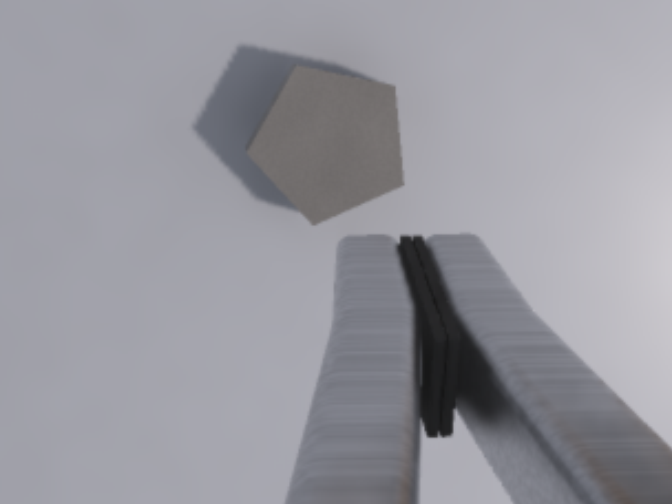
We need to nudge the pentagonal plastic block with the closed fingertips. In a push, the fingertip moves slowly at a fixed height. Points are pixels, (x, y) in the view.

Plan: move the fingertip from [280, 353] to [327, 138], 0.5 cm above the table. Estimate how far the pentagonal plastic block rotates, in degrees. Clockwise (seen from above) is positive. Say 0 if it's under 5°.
0
